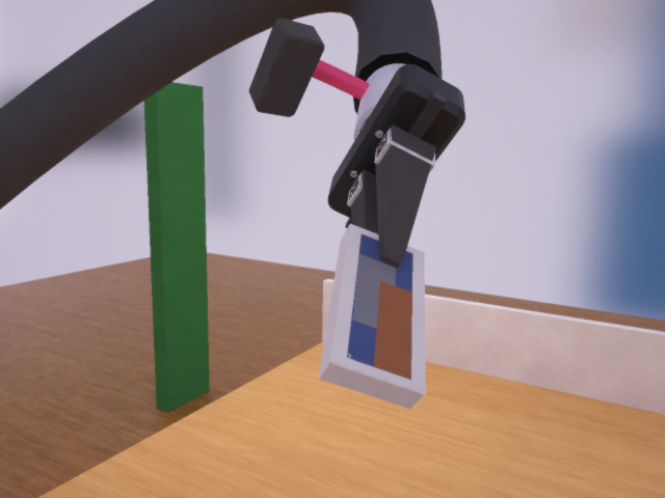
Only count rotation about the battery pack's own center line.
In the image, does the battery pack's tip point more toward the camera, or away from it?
Toward
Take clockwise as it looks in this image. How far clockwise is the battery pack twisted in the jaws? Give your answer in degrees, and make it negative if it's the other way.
-4
